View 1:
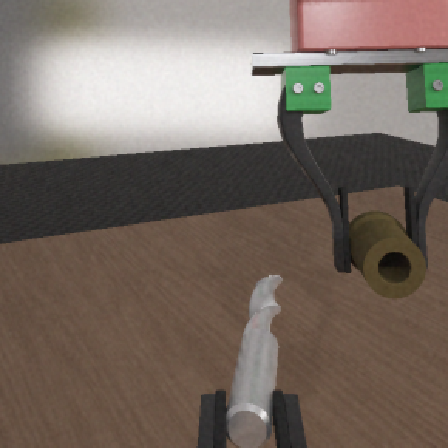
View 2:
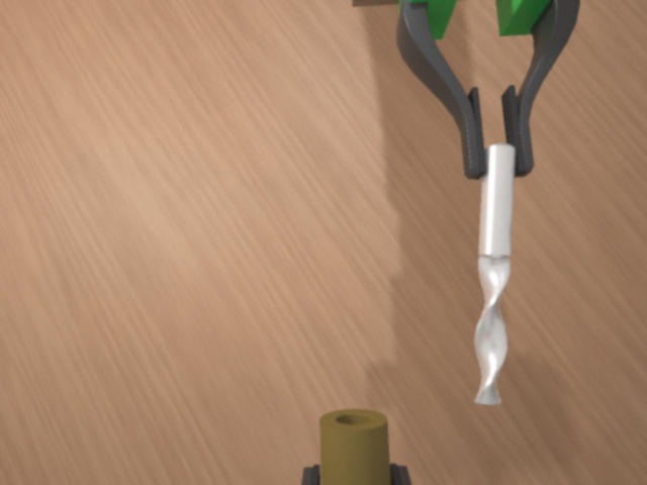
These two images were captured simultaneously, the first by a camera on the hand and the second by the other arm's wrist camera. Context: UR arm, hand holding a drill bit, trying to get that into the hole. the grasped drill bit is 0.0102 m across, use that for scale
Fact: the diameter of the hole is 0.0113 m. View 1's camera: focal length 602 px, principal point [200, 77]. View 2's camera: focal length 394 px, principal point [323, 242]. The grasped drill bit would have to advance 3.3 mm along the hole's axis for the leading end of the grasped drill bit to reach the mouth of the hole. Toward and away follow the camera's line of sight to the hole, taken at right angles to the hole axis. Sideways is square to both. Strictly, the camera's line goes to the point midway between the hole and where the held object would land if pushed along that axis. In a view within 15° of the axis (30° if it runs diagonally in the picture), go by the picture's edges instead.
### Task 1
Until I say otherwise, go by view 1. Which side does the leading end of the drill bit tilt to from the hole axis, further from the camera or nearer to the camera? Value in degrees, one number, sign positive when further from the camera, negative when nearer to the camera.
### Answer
4
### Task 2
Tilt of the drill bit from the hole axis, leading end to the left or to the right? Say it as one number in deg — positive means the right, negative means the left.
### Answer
5
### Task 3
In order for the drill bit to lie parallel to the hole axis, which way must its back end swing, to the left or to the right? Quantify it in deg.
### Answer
right, 5°
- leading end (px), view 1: [268, 282]
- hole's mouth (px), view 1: [394, 268]
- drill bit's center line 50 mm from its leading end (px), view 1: [259, 349]
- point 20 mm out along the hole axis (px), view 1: [411, 291]
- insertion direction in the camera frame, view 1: [0.05, -0.05, 1.00]
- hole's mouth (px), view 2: [353, 418]
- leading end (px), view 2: [487, 402]
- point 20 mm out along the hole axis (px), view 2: [350, 355]
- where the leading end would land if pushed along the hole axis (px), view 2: [488, 412]
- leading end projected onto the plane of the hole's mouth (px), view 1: [268, 279]
